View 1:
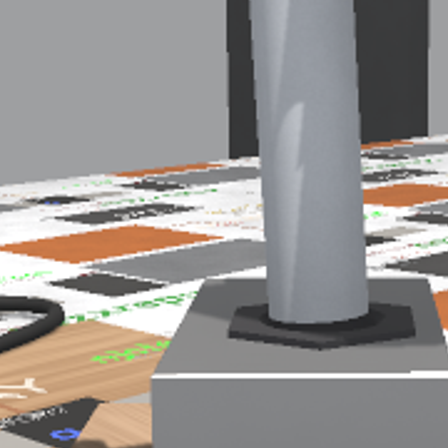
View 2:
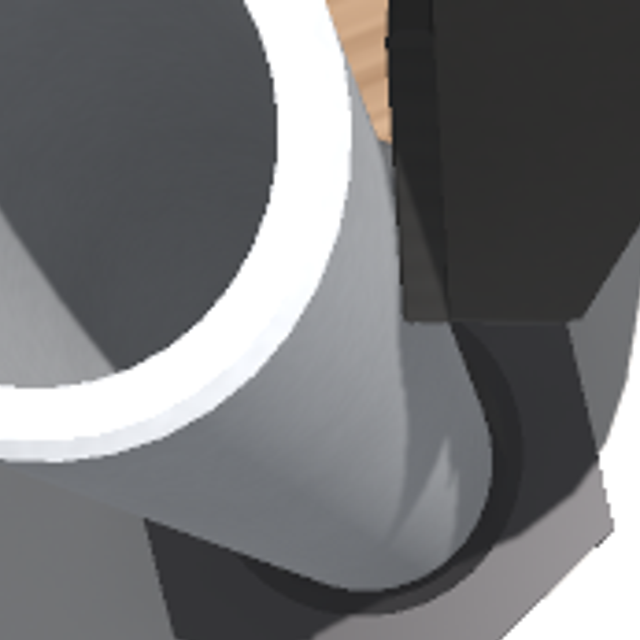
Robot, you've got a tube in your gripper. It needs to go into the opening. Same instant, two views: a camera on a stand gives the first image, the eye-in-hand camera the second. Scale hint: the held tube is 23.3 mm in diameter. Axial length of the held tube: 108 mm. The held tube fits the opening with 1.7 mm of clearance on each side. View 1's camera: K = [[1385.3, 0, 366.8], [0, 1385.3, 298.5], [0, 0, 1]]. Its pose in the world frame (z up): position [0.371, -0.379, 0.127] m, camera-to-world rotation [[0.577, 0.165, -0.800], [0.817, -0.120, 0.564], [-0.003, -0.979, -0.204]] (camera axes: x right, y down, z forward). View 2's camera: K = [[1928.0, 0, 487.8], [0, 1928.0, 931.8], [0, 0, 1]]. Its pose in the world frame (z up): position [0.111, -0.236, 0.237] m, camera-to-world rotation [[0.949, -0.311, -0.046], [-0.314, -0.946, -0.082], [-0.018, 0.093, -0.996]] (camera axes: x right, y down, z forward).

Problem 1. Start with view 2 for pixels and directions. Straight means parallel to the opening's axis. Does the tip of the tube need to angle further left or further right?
Further left

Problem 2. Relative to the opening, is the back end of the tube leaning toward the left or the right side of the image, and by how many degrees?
Toward the left side, 2 degrees

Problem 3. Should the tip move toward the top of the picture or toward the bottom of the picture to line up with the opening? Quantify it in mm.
1 mm up

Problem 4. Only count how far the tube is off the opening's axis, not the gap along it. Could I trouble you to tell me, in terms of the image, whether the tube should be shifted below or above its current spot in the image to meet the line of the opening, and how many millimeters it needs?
Above, 1 mm

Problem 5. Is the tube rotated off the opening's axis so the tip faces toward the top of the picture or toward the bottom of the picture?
up
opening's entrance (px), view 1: (322, 317)
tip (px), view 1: (319, 312)
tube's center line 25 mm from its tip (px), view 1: (313, 206)
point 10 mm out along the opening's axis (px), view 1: (322, 276)
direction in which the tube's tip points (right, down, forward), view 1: [0.05, 0.98, 0.18]
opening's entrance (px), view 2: (361, 453)
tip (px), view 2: (365, 461)
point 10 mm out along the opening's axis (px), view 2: (352, 435)
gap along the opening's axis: 1 mm
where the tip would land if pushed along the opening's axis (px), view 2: (366, 464)
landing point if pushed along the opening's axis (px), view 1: (319, 318)

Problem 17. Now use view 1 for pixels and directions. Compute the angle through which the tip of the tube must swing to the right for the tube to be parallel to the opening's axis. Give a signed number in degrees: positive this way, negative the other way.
-3

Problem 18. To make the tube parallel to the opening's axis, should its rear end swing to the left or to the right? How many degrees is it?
3° right
